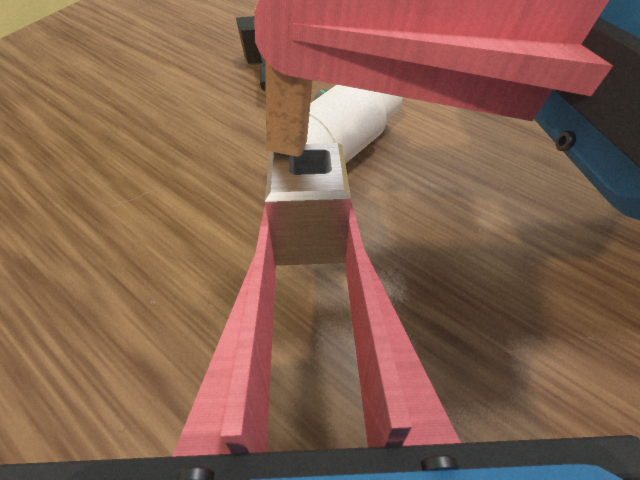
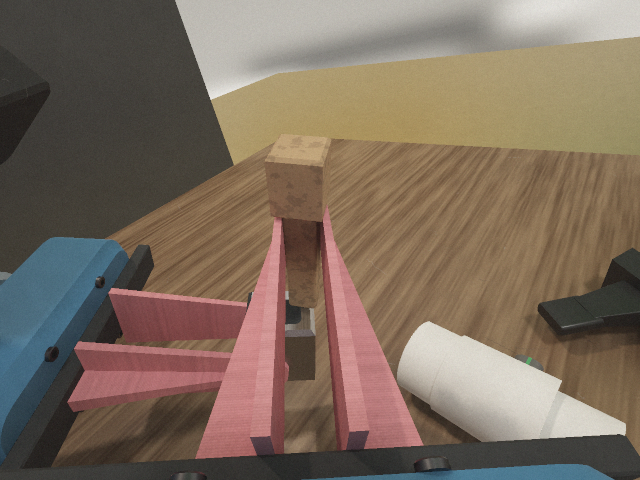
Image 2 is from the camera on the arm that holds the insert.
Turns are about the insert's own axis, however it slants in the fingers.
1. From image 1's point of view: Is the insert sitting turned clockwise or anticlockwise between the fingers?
Clockwise
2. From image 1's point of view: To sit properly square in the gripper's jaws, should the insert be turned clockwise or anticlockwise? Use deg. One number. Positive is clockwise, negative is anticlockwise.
-13
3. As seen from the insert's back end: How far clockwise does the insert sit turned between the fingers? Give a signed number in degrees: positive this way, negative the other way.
13
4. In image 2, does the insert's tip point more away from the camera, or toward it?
Away
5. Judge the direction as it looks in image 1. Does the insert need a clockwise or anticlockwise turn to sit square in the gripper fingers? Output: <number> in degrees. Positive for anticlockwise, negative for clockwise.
13
